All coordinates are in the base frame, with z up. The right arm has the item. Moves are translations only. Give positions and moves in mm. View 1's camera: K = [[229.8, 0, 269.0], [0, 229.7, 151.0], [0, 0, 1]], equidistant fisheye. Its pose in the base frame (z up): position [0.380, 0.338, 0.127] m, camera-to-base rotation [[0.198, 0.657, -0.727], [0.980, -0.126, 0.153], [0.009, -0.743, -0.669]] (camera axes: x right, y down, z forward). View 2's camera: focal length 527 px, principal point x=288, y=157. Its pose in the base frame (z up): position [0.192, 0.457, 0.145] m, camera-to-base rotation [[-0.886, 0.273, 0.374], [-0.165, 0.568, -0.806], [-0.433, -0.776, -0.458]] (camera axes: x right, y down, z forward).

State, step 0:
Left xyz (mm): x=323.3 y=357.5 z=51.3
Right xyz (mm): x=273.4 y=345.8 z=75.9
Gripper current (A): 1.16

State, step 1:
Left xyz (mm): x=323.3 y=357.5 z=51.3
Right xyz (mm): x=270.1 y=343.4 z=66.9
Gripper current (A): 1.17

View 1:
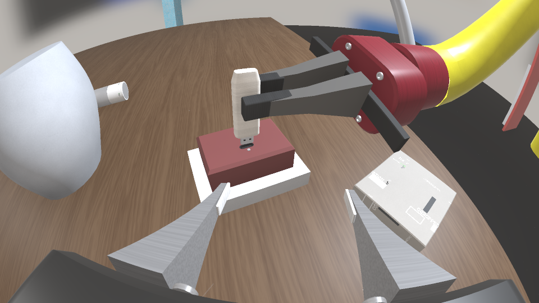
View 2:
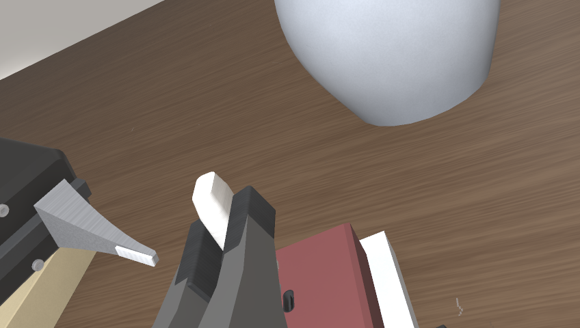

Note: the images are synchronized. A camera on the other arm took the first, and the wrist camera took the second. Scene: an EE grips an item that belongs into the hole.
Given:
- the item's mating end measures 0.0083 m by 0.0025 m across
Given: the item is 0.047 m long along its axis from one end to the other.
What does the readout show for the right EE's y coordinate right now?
343.4 mm
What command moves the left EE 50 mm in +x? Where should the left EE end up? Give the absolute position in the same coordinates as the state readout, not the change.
x=373.3 y=357.5 z=51.3
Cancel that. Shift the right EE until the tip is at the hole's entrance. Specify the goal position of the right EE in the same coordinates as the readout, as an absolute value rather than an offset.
x=268.3 y=343.2 z=62.8
